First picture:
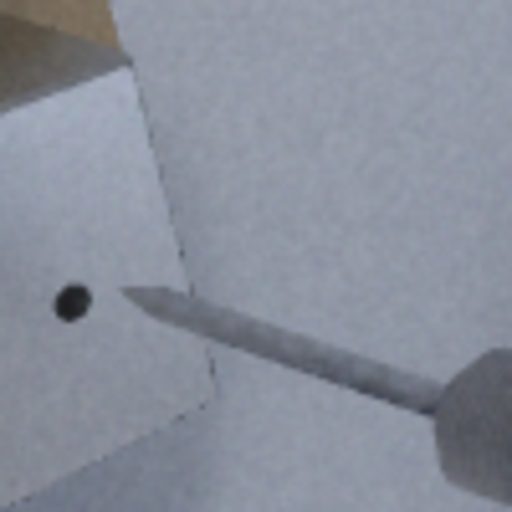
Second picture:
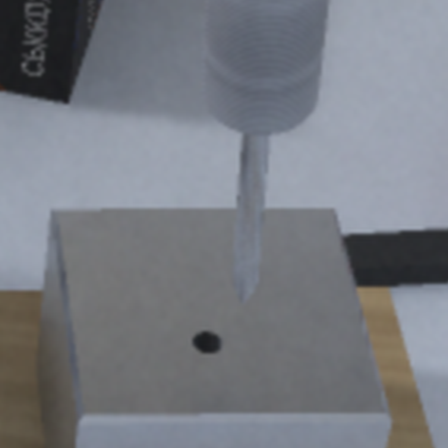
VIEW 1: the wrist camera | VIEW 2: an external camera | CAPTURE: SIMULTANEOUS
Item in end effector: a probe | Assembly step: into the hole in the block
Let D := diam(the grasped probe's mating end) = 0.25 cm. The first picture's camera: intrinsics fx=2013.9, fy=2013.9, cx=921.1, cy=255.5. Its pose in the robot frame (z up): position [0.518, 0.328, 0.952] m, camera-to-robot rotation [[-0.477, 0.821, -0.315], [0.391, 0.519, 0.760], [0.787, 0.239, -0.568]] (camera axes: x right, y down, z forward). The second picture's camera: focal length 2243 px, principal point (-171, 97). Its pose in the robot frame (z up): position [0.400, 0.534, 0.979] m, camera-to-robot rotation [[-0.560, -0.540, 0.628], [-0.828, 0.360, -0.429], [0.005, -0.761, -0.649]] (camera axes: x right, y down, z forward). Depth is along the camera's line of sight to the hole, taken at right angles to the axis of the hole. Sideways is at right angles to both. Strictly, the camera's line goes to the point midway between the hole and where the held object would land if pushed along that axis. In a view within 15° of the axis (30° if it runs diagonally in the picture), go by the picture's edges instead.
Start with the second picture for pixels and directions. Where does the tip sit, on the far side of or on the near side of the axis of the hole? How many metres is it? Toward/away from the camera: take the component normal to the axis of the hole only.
0.0001 m to the near side
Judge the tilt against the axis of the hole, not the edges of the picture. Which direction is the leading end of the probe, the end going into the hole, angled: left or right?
right
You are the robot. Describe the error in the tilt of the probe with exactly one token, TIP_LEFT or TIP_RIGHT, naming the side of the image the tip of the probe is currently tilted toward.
TIP_RIGHT
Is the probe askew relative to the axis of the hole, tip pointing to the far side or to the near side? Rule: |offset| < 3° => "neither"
Far side
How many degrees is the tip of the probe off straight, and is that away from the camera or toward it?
12°, away from the camera
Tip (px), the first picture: (121, 289)
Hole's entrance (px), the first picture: (72, 302)
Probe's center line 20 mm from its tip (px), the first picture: (337, 365)
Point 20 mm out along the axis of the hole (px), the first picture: (232, 376)
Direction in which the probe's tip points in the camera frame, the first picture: [-0.89, -0.25, 0.38]
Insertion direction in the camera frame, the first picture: [-0.79, -0.24, 0.57]
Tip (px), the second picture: (242, 302)
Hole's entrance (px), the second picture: (207, 342)
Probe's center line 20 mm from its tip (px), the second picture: (252, 177)
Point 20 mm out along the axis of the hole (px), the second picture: (232, 192)
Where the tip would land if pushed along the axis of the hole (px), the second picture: (234, 348)
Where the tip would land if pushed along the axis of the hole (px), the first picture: (73, 268)
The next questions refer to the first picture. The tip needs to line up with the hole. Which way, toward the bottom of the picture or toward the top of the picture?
Down
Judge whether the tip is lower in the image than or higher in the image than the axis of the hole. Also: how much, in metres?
0.0023 m higher
